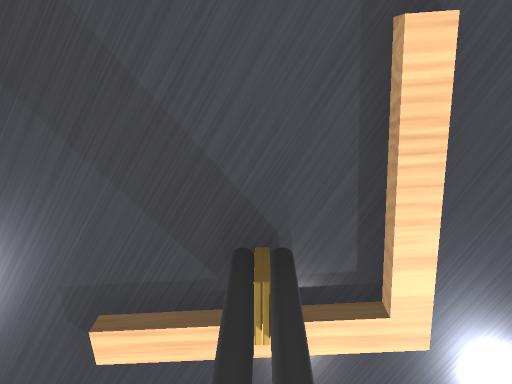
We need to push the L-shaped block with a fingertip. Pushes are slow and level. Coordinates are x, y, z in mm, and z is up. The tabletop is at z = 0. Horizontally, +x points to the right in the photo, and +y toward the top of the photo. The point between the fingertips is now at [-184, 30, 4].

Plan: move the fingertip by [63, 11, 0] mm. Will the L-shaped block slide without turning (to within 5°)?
Yes.

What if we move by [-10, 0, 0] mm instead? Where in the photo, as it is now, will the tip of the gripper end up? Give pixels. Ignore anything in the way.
[235, 275]
